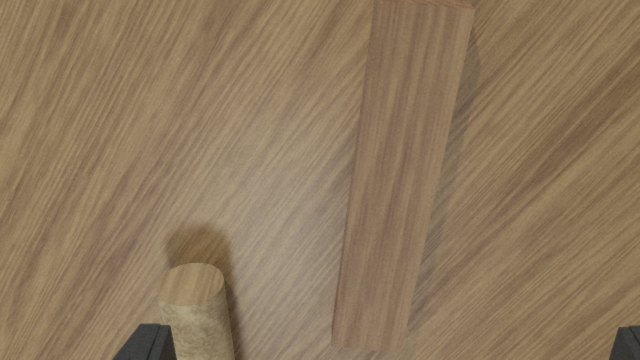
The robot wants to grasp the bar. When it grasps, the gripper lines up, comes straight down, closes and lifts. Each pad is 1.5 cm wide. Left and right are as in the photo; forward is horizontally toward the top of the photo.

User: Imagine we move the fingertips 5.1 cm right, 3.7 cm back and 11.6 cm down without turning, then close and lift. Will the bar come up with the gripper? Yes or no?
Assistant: No

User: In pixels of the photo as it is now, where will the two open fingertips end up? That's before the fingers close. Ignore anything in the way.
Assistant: [385, 203] and [604, 202]

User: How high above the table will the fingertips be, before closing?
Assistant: 0.5 cm
